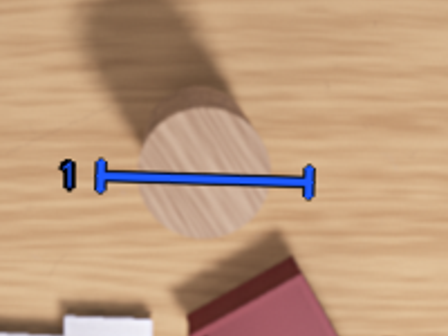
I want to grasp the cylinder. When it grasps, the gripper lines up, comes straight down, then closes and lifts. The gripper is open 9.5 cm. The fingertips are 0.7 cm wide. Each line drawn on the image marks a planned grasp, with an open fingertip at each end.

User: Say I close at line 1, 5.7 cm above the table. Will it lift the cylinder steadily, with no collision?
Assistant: Yes.
